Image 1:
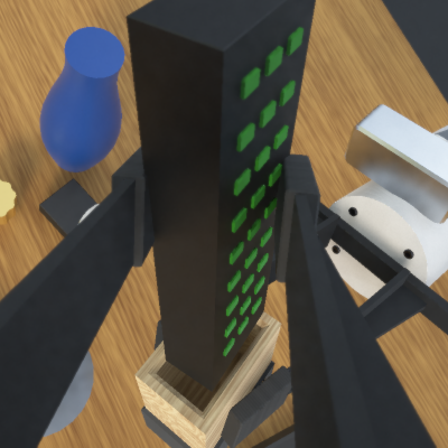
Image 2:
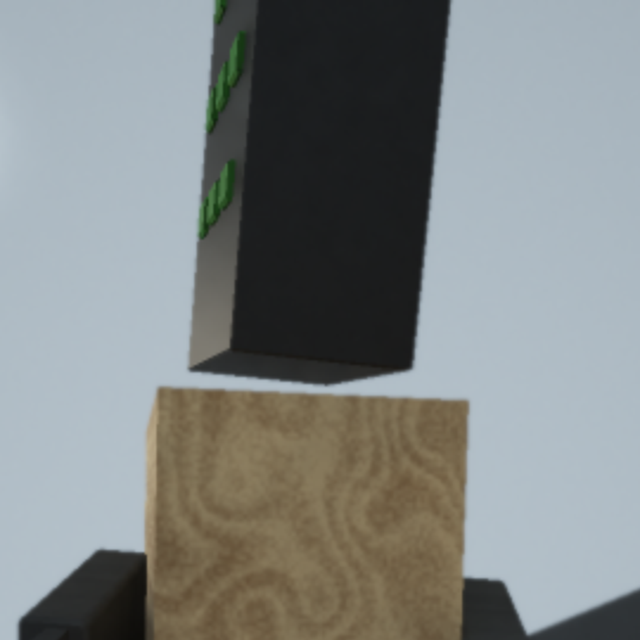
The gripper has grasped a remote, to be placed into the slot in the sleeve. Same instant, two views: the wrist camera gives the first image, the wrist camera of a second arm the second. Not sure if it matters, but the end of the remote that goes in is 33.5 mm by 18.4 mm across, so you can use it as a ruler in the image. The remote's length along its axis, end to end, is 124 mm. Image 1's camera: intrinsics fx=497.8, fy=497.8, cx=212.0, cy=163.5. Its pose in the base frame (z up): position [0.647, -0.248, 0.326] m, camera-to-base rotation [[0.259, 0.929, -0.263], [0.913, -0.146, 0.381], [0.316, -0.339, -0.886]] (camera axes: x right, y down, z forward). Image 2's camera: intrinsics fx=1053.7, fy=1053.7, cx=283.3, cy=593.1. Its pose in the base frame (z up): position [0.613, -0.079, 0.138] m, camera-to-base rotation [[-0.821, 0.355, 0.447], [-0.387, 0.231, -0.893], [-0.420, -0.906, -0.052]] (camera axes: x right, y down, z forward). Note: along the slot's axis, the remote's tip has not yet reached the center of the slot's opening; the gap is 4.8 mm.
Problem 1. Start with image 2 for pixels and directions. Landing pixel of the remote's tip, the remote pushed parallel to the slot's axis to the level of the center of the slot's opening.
(285, 414)

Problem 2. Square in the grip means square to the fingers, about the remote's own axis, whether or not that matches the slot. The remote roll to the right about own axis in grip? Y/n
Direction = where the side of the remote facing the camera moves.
no

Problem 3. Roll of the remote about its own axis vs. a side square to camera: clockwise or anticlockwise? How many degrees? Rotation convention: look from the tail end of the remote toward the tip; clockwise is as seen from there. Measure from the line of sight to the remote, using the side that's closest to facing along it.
12 degrees anticlockwise

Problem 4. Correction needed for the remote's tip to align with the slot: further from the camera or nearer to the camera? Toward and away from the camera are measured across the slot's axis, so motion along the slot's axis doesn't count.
further

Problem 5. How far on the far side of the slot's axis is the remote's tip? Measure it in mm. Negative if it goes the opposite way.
-3

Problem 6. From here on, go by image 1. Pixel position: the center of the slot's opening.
(210, 348)

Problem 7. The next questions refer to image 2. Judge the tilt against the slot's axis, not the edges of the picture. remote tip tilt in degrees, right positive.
-4

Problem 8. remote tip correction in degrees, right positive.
4

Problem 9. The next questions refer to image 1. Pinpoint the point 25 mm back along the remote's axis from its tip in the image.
(218, 296)

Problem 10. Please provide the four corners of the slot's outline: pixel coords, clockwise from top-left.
(217, 294), (262, 326), (202, 410), (155, 371)

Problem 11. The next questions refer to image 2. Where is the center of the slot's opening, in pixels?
(281, 417)

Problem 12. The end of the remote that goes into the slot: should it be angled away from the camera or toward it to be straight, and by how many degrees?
Toward the camera, 4°

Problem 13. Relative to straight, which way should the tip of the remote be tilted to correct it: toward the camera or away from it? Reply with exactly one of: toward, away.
toward

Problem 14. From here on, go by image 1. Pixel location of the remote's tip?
(216, 335)

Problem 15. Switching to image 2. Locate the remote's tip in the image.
(286, 371)

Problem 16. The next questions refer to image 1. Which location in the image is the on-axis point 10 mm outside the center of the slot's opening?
(210, 337)

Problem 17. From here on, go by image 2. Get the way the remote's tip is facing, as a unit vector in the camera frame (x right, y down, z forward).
[-0.09, 0.99, 0.13]

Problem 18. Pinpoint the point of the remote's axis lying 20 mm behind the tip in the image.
(302, 186)

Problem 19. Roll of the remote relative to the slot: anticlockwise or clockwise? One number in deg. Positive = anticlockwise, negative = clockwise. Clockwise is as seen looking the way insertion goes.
4

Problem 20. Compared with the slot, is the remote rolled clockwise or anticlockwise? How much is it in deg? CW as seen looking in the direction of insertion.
4 degrees anticlockwise

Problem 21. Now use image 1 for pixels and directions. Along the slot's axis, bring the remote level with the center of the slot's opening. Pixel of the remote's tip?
(216, 340)
